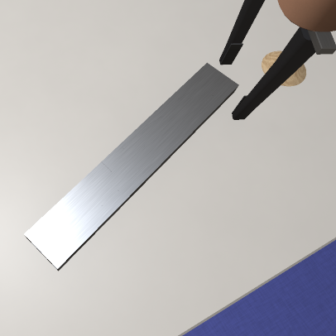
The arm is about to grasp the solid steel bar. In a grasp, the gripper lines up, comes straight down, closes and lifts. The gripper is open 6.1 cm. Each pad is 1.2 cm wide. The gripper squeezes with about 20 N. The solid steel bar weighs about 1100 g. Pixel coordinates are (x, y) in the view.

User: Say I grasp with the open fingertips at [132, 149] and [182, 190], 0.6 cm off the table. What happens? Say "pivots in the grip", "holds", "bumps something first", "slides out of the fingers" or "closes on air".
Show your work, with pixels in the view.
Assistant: Way in: a finger hits the solid steel bar at [129, 150].
Answer: bumps something first
